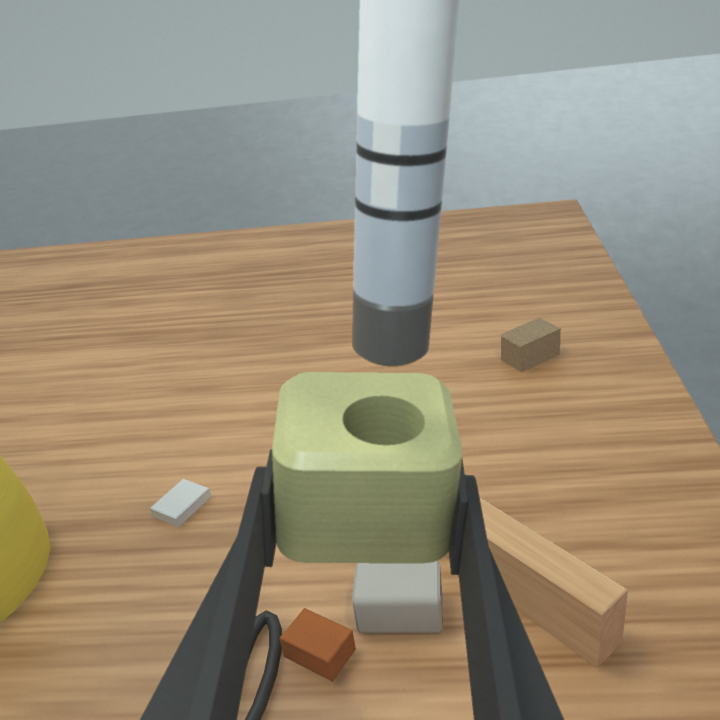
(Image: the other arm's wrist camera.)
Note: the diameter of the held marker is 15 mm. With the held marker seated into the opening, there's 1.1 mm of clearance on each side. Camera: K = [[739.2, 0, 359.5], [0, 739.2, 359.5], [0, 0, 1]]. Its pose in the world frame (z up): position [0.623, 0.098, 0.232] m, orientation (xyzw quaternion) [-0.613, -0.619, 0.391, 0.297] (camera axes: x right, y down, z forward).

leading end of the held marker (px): (390, 348)
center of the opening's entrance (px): (383, 419)
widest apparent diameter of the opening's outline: 82 px
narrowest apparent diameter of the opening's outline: 49 px
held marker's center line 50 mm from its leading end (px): (405, 79)
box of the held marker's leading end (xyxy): [357, 331, 423, 366]
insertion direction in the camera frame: [-0.03, 0.85, 0.53]
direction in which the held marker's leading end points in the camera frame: [-0.03, 0.85, 0.53]
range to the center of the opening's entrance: 15.4 cm
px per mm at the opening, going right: 4.8
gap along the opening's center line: 17.4 mm
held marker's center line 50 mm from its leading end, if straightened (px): (405, 79)
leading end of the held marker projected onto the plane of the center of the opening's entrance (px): (386, 420)
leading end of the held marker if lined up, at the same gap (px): (387, 347)

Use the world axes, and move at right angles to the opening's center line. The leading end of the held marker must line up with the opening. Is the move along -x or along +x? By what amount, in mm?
-x, 0.2 mm

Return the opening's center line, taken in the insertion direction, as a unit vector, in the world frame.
[0.00, -0.14, -0.99]

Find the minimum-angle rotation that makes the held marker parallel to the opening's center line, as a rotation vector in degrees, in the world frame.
[0, 0, 0]

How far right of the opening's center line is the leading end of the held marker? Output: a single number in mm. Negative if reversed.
+0.5

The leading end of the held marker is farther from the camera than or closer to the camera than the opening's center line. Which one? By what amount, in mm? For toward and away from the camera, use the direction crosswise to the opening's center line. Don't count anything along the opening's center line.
closer, 0.2 mm
